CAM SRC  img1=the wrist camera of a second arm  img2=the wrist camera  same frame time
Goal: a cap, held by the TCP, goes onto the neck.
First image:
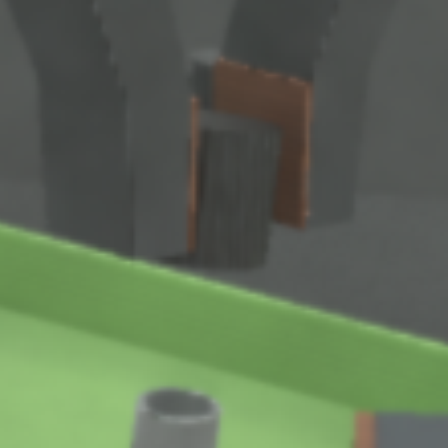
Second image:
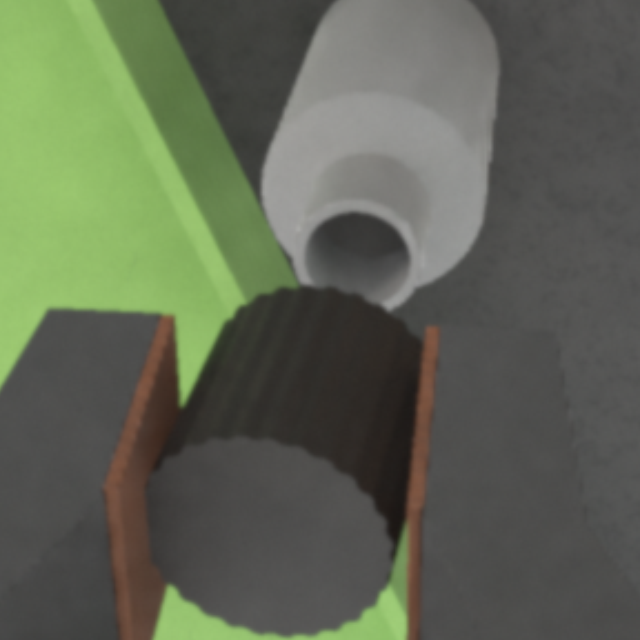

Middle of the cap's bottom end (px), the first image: (198, 255)
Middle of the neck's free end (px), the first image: (178, 403)
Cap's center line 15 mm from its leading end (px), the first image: (210, 150)
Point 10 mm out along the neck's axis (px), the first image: (186, 338)
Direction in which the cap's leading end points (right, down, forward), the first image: [-0.12, 0.98, 0.16]
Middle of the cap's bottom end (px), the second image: (324, 381)
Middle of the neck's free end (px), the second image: (357, 259)
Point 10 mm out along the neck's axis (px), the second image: (344, 311)
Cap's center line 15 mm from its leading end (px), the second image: (278, 502)
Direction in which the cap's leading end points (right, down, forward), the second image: [0.17, -0.50, 0.85]
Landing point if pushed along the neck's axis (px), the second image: (355, 256)
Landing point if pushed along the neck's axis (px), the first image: (181, 404)
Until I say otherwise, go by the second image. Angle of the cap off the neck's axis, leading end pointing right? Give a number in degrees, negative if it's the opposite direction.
4
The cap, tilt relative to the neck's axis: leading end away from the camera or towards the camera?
Towards
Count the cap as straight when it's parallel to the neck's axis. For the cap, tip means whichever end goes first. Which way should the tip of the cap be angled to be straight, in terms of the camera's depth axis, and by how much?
Away from the camera, 7°
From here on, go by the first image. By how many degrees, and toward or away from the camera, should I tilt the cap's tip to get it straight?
8 degrees, away from the camera.
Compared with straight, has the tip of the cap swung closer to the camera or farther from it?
closer
